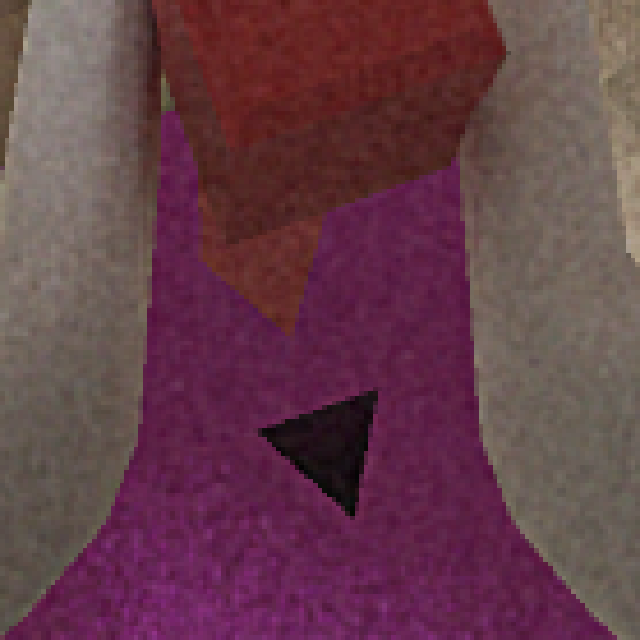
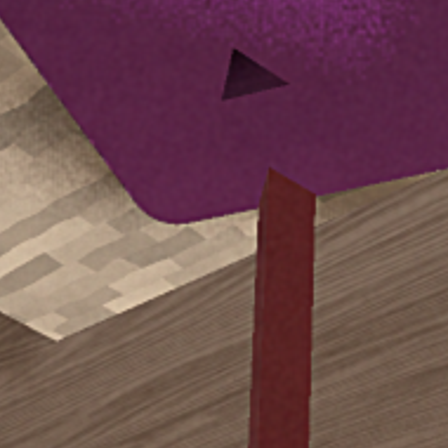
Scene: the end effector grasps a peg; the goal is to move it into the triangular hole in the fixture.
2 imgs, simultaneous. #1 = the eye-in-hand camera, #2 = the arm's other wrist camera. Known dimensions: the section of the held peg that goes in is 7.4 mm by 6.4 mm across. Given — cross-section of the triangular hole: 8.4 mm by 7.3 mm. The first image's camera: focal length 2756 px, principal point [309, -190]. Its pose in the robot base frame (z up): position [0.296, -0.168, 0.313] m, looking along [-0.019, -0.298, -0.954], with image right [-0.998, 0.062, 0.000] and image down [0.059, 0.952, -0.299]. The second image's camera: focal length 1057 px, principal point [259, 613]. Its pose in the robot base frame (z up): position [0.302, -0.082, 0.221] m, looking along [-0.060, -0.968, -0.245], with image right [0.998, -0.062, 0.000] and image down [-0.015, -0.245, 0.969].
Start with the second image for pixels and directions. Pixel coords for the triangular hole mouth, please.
[248, 78]

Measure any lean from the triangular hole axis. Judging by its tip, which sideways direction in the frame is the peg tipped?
Right

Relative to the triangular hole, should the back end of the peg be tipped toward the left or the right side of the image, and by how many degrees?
Toward the right side, 2 degrees

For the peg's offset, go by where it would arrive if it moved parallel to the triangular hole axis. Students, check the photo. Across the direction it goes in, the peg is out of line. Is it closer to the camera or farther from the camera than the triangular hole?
Farther

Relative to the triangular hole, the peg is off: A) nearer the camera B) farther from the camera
B

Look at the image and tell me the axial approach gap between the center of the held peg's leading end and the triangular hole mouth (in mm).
6.9 mm

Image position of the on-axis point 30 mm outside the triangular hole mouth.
[247, 317]

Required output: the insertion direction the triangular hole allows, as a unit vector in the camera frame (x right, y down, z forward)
[0.00, -0.97, 0.25]

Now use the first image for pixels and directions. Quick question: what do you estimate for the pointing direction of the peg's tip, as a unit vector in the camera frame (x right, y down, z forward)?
[-0.04, 0.29, 0.96]

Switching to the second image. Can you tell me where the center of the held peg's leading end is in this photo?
[281, 188]

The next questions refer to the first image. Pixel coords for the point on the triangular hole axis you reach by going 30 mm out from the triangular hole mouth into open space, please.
[333, 401]

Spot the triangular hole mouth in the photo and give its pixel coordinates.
[329, 445]

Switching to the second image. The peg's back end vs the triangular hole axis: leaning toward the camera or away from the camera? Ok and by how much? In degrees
Toward, 1°

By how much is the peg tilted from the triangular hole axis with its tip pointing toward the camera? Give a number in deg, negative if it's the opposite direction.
-1

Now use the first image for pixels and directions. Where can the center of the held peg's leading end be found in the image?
[267, 272]

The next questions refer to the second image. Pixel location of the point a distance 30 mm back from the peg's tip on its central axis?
[272, 417]

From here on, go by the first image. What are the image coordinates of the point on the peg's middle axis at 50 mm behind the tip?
[291, 129]

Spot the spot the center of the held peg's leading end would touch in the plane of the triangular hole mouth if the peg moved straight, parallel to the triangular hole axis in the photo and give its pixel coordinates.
[269, 287]

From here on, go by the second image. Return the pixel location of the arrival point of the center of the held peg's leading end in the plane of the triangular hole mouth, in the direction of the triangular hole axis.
[280, 138]

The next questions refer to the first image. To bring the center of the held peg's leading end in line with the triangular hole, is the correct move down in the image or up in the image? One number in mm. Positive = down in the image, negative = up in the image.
10.0

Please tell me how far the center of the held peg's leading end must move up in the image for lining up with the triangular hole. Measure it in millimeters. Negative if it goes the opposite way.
-10.0
